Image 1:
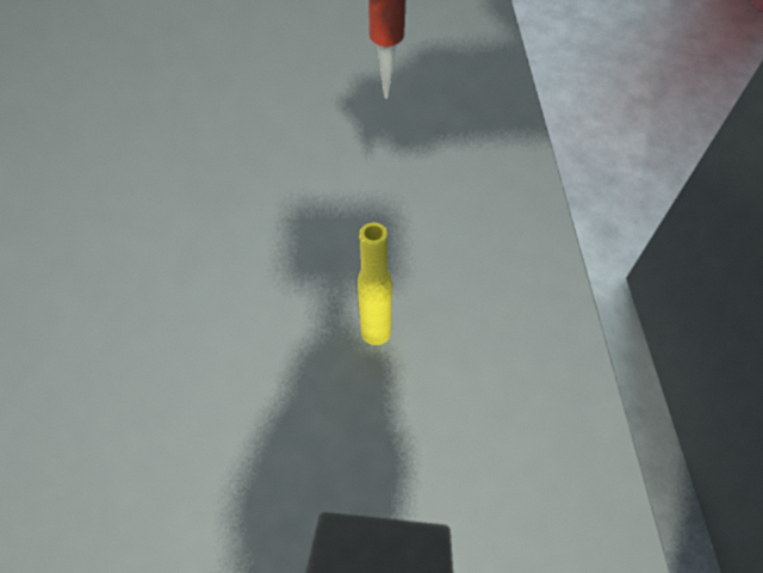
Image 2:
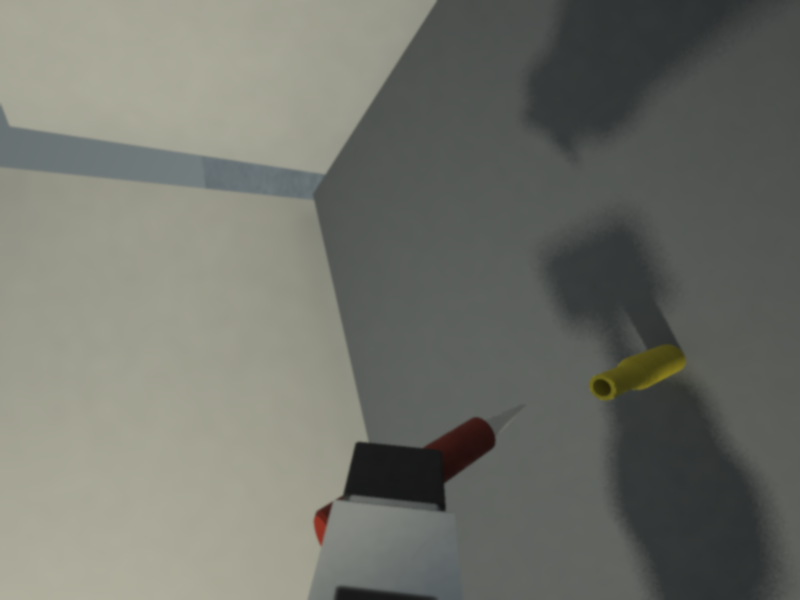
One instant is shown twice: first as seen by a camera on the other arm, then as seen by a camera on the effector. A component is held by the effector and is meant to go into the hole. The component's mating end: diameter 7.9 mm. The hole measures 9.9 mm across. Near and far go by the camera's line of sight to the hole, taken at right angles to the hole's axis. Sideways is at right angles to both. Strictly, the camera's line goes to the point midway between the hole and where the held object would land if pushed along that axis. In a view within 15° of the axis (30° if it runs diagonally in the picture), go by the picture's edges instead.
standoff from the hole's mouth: 77.2 mm
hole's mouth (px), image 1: [373, 232]
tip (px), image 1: [386, 96]
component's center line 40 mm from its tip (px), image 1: [387, 8]
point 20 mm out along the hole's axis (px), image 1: [372, 206]
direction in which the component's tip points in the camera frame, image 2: [0.76, -0.18, 0.62]
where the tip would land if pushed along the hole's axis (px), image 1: [385, 221]
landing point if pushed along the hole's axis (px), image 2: [608, 372]
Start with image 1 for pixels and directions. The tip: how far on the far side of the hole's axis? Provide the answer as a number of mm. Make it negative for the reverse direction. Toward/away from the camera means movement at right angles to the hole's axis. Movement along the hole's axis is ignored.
7.5
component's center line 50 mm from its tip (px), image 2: [444, 457]
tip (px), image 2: [524, 405]
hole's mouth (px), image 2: [601, 387]
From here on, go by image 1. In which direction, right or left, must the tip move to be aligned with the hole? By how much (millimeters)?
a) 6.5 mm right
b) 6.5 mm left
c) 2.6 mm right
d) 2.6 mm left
b
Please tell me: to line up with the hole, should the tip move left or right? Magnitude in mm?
left, 6.5 mm
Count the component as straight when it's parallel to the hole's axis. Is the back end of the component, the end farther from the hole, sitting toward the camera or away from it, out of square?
Toward the camera
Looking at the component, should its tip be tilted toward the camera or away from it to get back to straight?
toward
